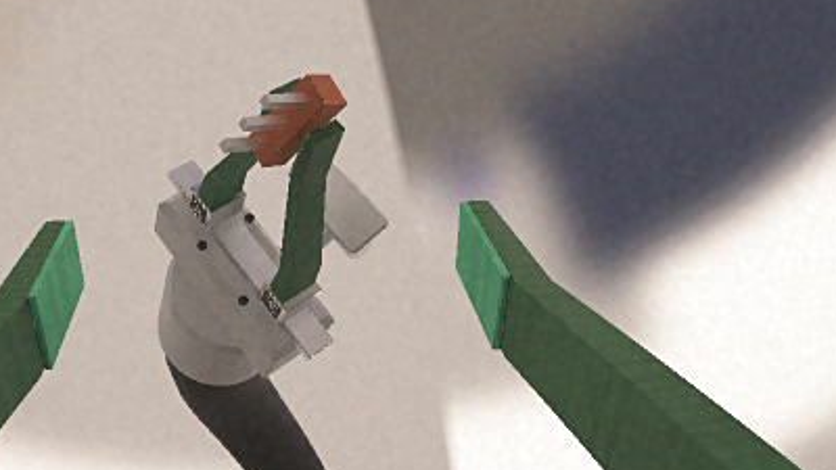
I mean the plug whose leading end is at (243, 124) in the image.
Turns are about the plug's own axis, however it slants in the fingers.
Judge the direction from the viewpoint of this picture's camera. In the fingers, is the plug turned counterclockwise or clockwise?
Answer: clockwise
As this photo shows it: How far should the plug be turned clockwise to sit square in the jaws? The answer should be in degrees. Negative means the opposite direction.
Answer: -7
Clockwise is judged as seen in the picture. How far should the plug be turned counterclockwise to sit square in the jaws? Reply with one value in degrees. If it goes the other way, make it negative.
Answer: 7
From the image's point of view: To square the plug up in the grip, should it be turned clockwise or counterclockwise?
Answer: counterclockwise
